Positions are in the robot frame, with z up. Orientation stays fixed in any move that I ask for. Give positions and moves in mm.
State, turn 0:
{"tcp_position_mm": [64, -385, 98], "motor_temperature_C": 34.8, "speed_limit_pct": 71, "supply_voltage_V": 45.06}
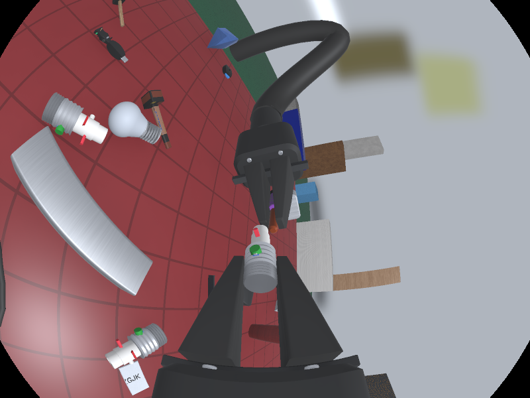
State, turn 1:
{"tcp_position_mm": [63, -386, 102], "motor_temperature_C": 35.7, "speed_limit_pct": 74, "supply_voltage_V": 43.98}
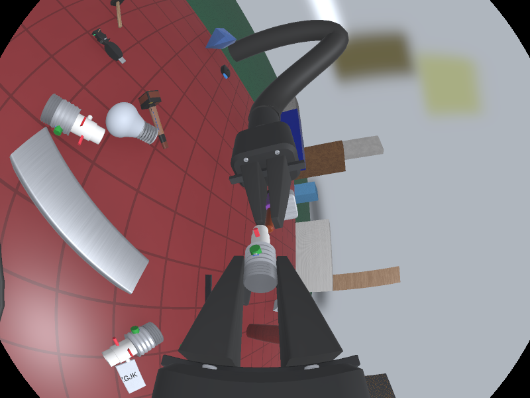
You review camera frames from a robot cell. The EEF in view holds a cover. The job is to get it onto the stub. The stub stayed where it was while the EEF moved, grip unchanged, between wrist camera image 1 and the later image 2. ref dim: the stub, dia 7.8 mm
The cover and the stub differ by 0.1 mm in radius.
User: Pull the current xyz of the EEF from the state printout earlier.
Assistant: [63, -386, 102]
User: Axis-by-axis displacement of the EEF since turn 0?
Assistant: [-1, -1, 4]
